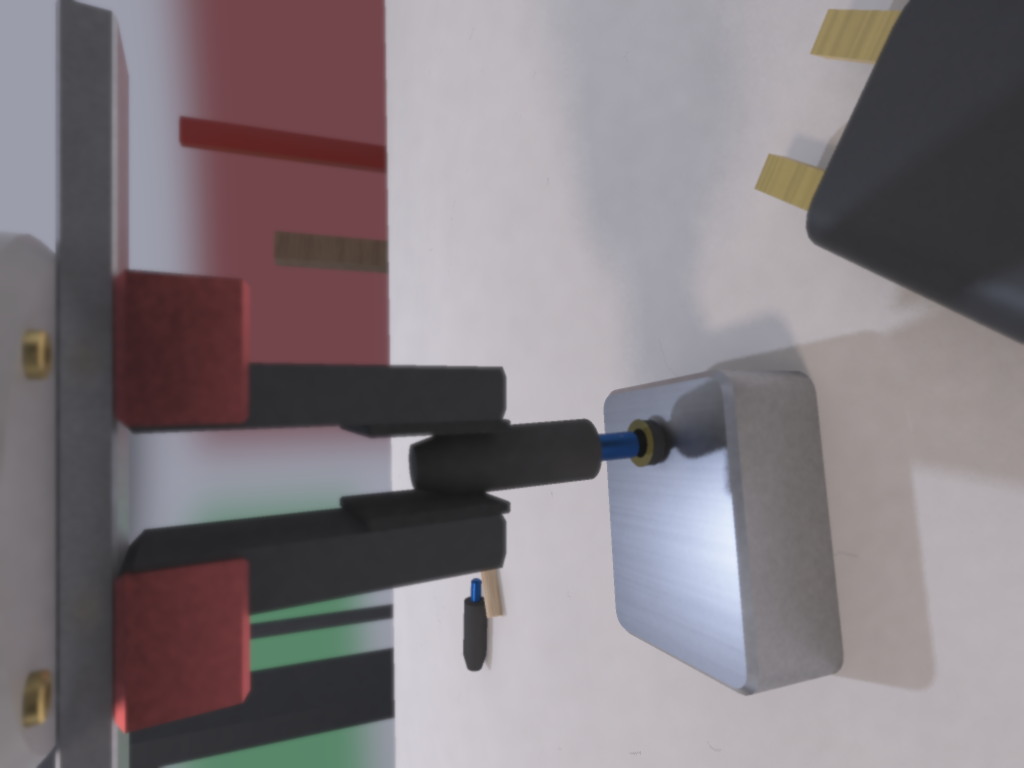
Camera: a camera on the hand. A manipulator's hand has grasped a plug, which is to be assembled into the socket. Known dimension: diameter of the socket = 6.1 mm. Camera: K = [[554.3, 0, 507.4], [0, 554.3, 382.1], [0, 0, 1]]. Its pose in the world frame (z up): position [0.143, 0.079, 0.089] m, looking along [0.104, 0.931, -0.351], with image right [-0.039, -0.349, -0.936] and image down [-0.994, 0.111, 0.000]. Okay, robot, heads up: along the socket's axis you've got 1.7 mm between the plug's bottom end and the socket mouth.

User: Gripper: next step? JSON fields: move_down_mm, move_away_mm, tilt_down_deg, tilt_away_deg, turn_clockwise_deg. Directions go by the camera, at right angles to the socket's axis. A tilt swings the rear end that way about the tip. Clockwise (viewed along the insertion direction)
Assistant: {"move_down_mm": -0.2, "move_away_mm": 0.9, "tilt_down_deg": -3, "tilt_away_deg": -1, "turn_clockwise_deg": 0}

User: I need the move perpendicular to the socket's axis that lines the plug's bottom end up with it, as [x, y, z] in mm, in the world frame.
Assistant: [0.2, 0.9, 0.0]

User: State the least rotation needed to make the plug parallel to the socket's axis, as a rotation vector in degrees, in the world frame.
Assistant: [1, 3, 0]

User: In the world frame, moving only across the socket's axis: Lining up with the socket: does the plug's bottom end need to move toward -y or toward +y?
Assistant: +y
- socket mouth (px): [639, 443]
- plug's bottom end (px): [634, 444]
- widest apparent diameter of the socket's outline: 30 px
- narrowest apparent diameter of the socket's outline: 17 px
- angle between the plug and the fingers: 9.9°
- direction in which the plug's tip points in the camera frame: [0.94, -0.05, 0.34]
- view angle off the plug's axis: 57.6°
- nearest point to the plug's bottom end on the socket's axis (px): [632, 443]
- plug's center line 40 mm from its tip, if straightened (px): [443, 452]
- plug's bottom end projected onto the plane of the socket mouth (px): [641, 443]
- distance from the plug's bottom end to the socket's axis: 0.9 mm
